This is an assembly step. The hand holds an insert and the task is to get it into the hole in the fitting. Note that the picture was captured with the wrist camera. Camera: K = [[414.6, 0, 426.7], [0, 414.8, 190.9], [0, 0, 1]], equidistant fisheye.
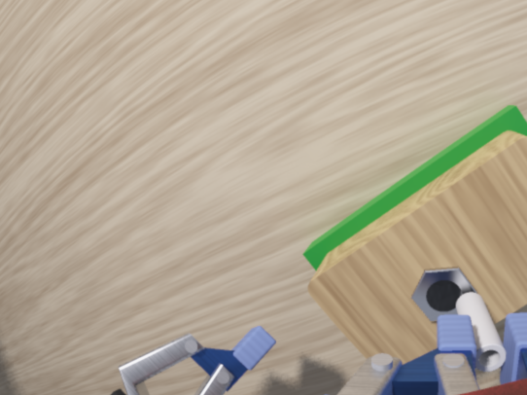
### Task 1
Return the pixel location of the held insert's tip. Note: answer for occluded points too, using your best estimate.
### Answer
(469, 304)
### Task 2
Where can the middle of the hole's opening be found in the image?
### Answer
(444, 296)
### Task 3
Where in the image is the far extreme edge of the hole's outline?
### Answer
(446, 311)
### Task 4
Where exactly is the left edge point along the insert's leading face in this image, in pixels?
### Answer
(456, 307)
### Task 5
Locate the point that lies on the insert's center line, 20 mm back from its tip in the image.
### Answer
(481, 337)
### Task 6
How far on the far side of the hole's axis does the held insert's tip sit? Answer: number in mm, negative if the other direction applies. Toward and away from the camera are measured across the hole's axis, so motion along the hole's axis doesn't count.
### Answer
3.4
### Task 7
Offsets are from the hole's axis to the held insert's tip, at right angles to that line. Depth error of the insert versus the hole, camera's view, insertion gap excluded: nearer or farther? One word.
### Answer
farther
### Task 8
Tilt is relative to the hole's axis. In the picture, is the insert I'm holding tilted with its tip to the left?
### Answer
Yes
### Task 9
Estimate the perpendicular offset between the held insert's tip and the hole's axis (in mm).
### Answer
8.7
